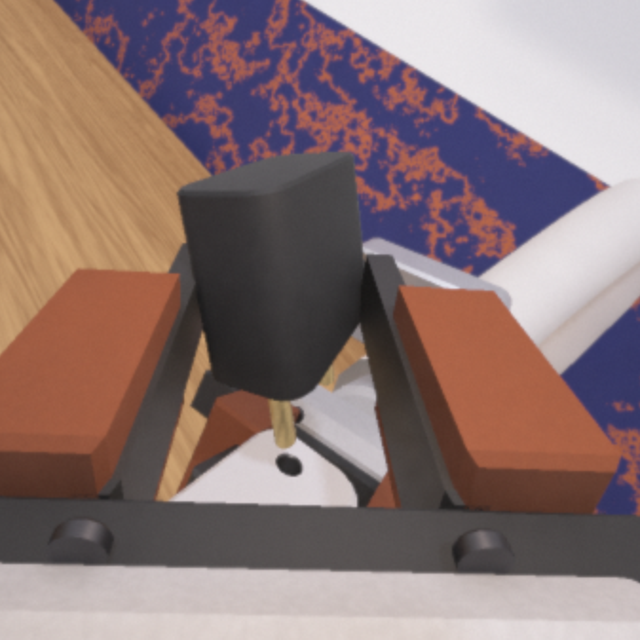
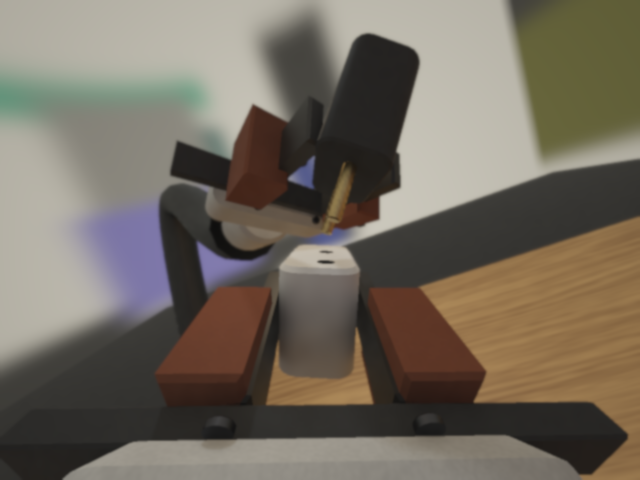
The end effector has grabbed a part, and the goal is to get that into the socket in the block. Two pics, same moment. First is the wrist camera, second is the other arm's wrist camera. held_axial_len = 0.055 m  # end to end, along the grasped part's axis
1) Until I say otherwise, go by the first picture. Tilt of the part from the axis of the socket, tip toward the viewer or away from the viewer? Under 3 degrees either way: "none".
Away
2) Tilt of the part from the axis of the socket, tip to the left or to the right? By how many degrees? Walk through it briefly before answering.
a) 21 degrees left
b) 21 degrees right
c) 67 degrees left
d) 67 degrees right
Tip at (307, 408)
50 mm back along its center line: (277, 191)
If it were straight, that would be at (371, 193)
The difference has a component of 86.9 px to the left
At about 4.87 px/mm, that's 86.9 / 4.87 = 17.8 mm
Its tail end leans asin(17.8 / 50) = 21° that way, so its tip points to the right
So: b
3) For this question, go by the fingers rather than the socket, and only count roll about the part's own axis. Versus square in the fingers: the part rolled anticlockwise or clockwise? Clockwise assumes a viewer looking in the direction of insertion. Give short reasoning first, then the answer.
Across its tip, its midline runs from (299, 405) to (316, 411)
Square in the fingers, that would run from (298, 409) to (317, 407)
So it's rolled about 31° clockwise
So: Clockwise
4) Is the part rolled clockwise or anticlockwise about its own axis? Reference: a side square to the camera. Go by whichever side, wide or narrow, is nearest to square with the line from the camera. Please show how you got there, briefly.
Across its tip, its midline runs from (299, 405) to (316, 411)
Square to the camera, that would run from (298, 410) to (317, 406)
So it's rolled about 34° clockwise
So: Clockwise
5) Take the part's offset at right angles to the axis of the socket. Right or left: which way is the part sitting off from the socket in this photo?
right
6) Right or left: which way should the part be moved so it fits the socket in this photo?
left
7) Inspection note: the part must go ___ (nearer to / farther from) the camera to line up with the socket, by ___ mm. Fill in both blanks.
Nearer to, 11.4 mm
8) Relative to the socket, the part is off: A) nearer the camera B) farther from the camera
B
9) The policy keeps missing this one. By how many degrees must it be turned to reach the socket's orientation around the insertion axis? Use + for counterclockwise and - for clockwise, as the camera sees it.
-4°
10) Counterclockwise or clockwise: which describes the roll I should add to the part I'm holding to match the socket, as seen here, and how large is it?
Clockwise, 4°.
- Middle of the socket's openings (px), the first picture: (263, 489)
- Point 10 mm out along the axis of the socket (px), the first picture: (276, 443)
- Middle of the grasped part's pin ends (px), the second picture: (328, 228)
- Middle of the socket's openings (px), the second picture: (326, 256)
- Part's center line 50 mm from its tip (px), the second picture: (368, 103)
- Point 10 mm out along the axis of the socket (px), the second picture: (327, 230)
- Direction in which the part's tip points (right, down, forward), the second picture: [-0.30, 0.94, -0.18]
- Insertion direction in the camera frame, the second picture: [-0.03, 0.99, 0.13]
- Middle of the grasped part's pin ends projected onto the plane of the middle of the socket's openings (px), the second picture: (327, 263)
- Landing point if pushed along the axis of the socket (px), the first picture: (293, 457)
